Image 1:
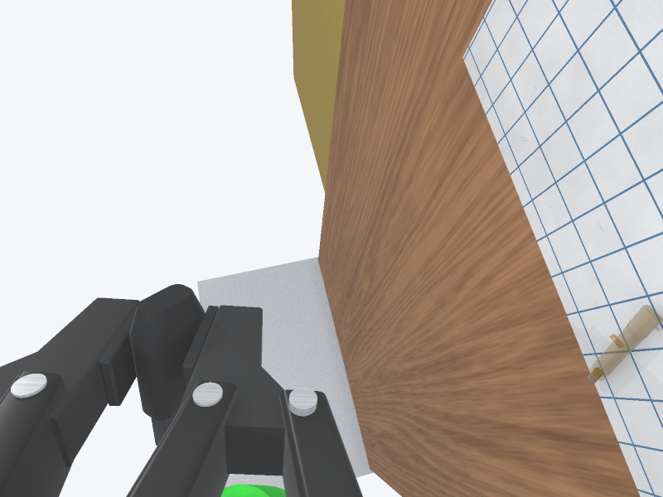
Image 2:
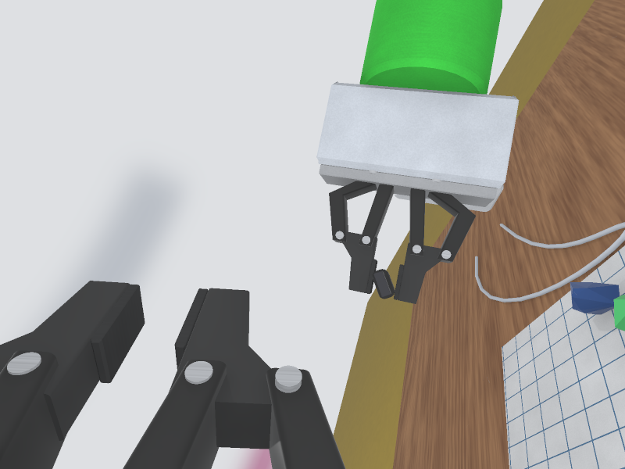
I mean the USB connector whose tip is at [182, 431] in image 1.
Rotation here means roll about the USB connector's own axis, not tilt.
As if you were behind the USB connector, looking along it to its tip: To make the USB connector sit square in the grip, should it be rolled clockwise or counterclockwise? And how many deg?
Counterclockwise, 31°
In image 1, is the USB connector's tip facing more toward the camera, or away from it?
Away
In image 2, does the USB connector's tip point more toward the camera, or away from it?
Toward
